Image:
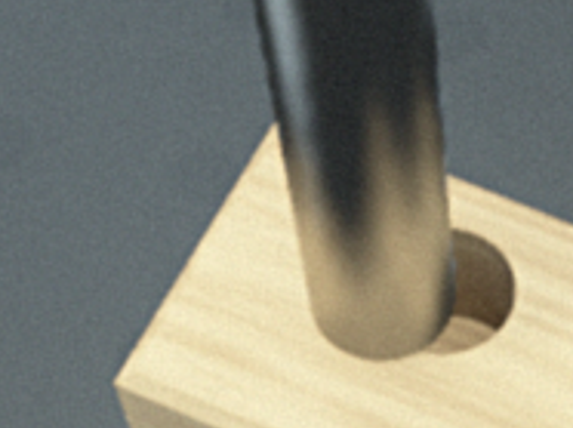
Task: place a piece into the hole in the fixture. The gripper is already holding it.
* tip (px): (382, 297)
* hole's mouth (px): (443, 290)
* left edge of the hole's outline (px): (369, 297)
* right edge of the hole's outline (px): (516, 283)
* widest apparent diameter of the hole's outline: 147 px
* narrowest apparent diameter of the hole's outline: 127 px
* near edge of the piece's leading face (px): (389, 361)
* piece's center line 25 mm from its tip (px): (368, 186)
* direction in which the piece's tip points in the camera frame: [-0.01, 0.40, 0.91]
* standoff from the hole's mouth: 1 mm
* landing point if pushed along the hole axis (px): (383, 301)

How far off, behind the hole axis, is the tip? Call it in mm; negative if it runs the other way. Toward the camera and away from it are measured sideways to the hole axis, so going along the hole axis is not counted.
-1

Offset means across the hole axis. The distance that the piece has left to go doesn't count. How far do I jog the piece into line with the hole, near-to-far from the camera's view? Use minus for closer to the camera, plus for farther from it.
+1 mm
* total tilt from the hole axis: 0°
